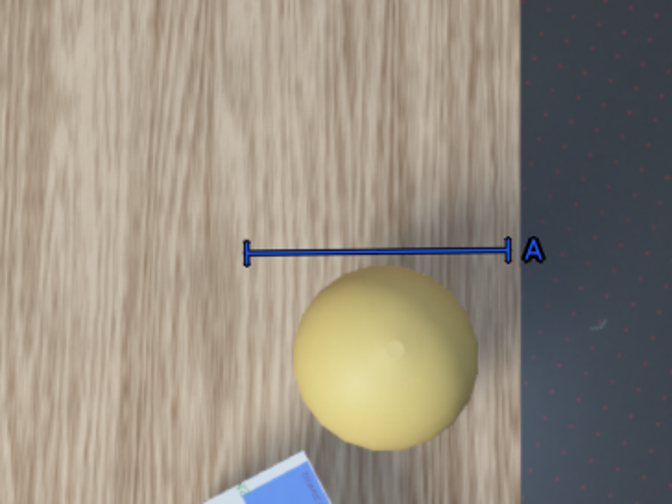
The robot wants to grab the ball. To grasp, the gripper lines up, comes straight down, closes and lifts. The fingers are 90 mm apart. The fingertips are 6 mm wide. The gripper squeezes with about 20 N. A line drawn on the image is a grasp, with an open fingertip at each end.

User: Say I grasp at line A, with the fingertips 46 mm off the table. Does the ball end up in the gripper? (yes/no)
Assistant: no
